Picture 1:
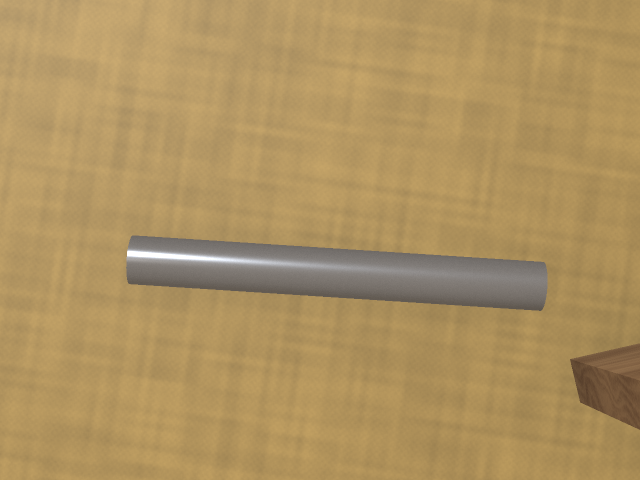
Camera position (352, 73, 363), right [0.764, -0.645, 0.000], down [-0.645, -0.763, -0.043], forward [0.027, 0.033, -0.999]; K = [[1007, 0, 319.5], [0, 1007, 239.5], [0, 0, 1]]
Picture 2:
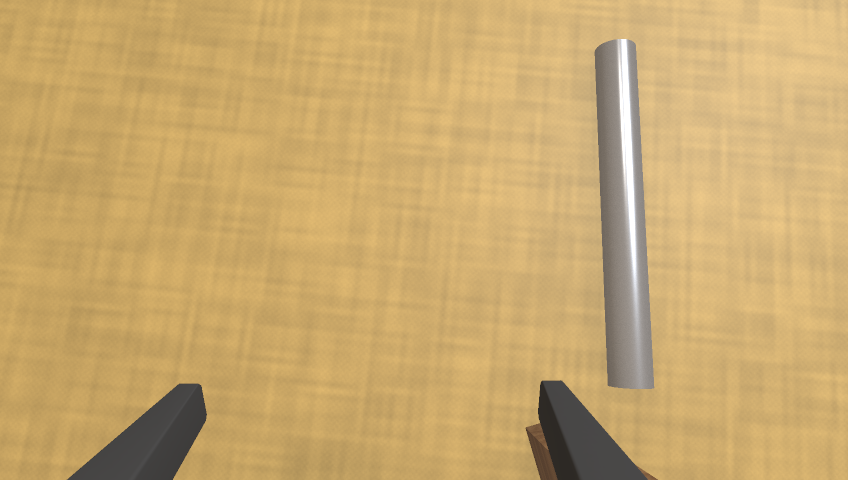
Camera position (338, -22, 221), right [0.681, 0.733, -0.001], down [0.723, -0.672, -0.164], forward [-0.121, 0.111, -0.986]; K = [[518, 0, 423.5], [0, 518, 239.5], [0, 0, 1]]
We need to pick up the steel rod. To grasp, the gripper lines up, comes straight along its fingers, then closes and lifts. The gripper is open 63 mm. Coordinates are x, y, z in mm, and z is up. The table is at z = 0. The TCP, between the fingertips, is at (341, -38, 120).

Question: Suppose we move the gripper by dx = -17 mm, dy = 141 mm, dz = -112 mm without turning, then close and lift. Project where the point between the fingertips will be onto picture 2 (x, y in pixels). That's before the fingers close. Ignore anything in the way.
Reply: (611, 105)

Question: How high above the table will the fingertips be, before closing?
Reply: 9 mm

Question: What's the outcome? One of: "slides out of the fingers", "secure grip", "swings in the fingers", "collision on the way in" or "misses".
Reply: secure grip

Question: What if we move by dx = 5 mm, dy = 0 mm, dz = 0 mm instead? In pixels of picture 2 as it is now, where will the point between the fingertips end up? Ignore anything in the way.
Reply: (390, 420)

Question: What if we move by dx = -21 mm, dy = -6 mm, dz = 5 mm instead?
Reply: (265, 337)

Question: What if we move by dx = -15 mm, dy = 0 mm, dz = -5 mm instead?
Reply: (325, 340)
